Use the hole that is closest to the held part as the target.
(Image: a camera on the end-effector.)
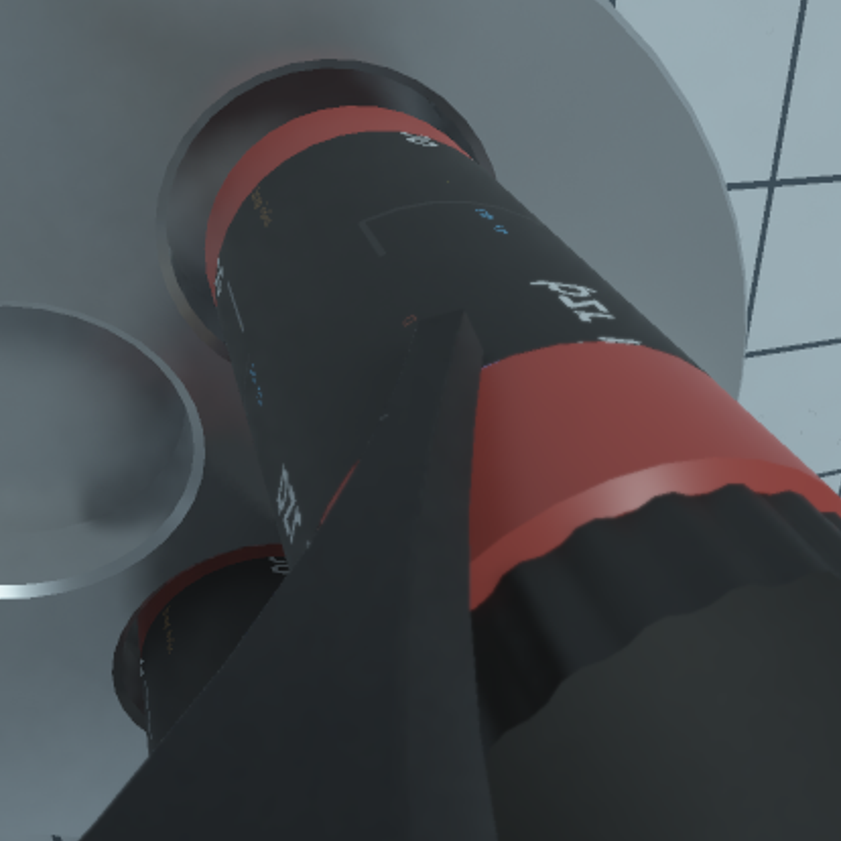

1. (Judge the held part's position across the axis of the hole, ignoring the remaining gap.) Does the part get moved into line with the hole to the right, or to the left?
left
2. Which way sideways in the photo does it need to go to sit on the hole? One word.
left
